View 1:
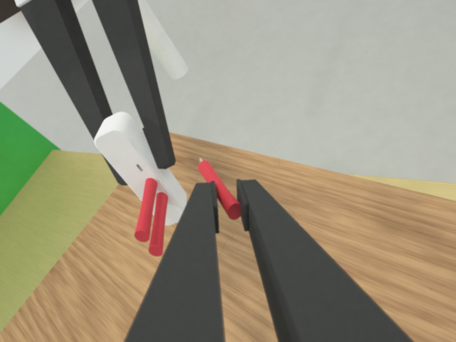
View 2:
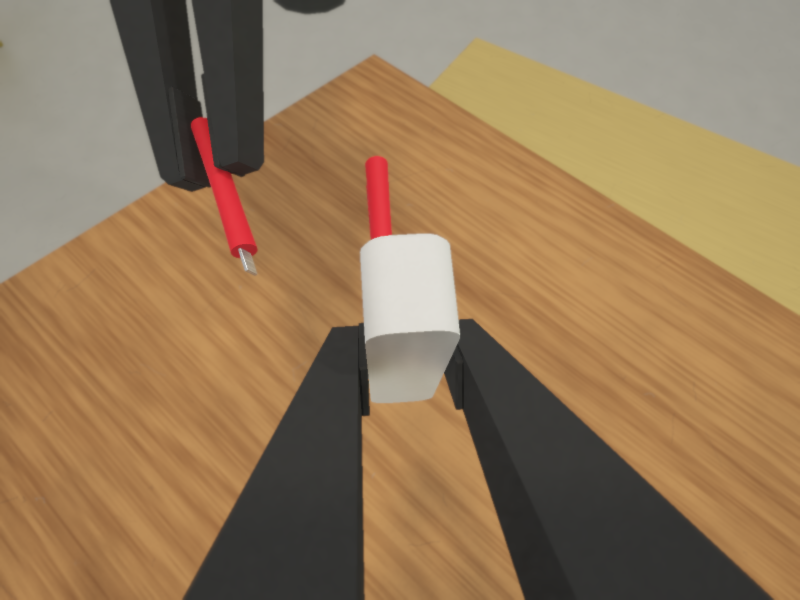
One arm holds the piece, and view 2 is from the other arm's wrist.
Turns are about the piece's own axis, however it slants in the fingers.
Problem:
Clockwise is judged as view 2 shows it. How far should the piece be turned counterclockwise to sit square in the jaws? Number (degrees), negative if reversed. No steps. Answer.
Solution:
5
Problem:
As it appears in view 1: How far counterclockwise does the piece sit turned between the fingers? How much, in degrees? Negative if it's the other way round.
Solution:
5
